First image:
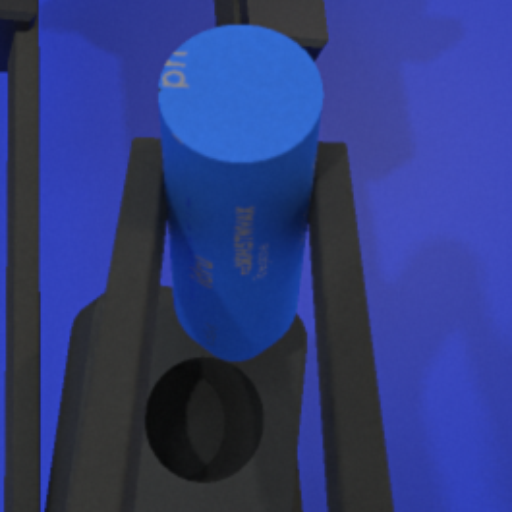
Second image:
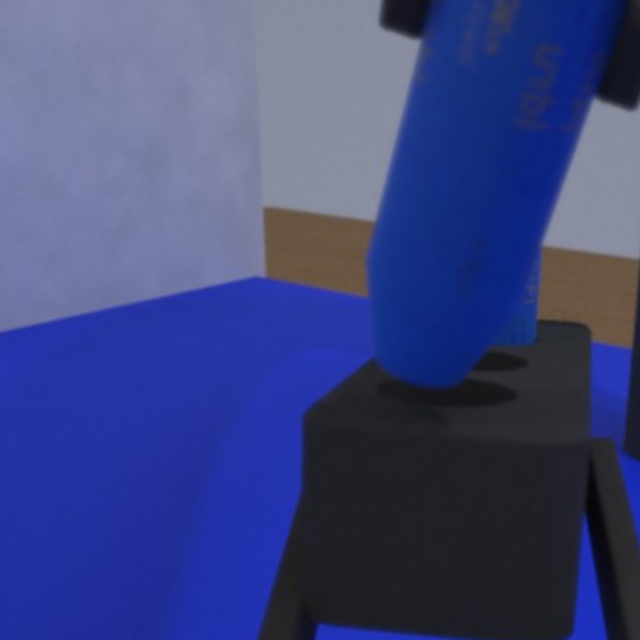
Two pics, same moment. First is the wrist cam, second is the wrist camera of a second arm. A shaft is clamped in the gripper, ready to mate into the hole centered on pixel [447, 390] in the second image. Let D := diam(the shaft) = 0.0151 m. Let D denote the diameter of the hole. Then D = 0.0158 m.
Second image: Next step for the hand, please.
Tilt the shaft's tail end 13 degrees left and 18 degrees farther from the camera, pivoting on its tip. Move the shaft 0.0030 m right and 0.0113 m farther from the camera. Then guide it straight in.
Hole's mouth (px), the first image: (205, 419)
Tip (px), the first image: (235, 326)
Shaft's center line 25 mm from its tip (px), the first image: (237, 236)
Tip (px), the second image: (419, 360)
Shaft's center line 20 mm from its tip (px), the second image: (477, 169)
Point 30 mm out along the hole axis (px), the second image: (460, 108)
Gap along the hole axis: 0.0054 m
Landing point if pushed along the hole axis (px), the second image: (417, 413)
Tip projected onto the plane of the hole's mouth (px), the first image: (224, 329)

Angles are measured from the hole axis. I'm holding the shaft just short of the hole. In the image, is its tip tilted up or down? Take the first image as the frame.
Down

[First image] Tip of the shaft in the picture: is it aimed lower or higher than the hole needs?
lower

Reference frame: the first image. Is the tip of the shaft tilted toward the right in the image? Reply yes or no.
yes

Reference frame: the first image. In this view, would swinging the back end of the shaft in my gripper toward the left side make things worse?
Yes
